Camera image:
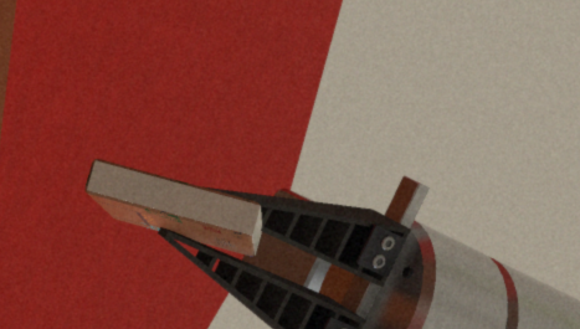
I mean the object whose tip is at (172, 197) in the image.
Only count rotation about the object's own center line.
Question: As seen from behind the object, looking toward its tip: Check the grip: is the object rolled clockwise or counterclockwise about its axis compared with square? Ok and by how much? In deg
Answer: 11 degrees clockwise
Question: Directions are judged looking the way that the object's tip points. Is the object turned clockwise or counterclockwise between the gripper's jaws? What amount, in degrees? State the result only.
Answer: 11 degrees clockwise
